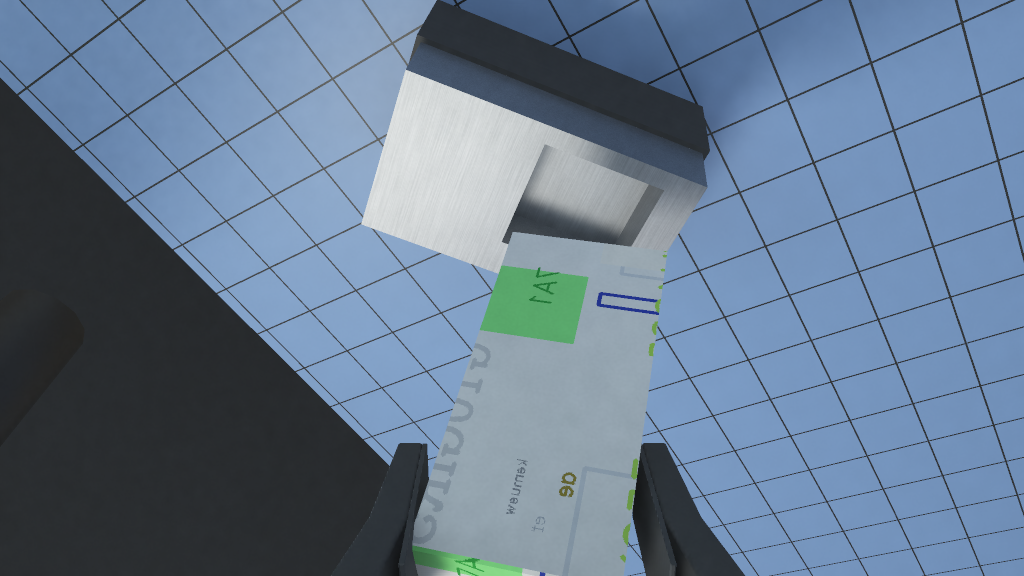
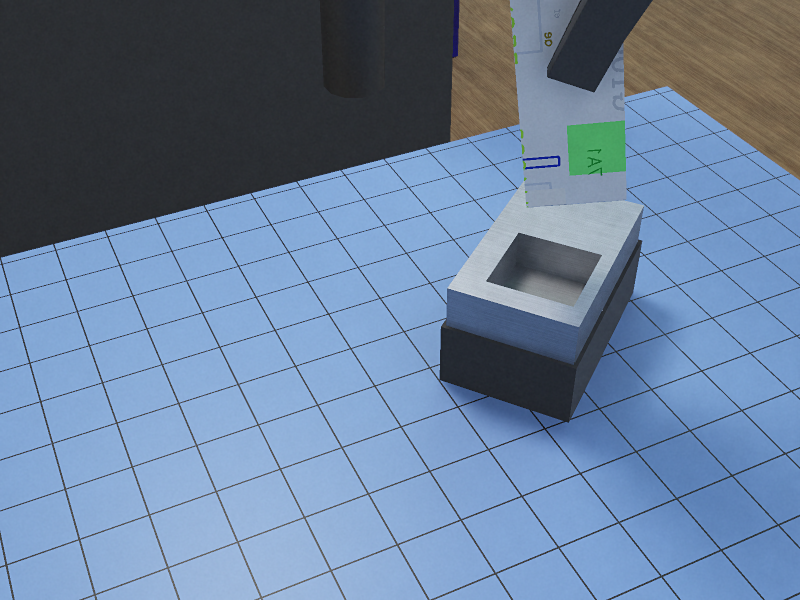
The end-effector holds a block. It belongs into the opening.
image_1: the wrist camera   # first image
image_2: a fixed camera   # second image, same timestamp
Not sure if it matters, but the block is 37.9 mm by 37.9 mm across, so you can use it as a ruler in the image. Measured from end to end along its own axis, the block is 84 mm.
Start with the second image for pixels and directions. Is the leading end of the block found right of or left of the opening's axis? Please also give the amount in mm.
Right, 7.9 mm
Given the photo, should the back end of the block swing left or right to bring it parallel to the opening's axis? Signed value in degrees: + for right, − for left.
9
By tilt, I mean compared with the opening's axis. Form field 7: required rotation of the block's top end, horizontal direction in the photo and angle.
Right, 9°
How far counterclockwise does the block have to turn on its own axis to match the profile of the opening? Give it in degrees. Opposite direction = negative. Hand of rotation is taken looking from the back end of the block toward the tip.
-21
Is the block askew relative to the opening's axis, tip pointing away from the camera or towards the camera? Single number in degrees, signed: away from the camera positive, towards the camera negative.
-6
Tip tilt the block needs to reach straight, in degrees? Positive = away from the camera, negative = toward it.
+6°
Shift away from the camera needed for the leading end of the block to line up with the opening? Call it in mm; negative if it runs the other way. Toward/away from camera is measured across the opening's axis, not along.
3.2
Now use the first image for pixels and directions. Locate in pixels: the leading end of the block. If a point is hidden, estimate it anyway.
[586, 292]
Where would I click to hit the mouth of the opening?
[579, 217]
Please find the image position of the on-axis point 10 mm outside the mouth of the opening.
[578, 235]
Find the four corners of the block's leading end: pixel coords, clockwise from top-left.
[515, 232], [664, 251], [651, 347], [520, 327]
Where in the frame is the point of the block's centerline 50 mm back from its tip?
[549, 457]
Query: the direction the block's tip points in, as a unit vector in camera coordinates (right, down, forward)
[0.23, -0.72, 0.66]
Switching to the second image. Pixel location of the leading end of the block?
[573, 182]
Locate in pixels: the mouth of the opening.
[544, 268]
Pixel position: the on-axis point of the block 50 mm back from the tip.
[567, 62]
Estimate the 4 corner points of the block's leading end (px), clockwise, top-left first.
[527, 166], [617, 158], [624, 200], [528, 207]
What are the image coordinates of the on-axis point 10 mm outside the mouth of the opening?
[546, 249]
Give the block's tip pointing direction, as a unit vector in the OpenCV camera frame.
[0.14, 0.84, 0.53]
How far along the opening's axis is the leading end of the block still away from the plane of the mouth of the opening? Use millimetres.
46.9 mm
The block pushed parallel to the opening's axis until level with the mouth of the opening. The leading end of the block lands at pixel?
[562, 274]
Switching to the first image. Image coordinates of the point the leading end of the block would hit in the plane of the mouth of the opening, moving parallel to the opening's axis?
[593, 197]
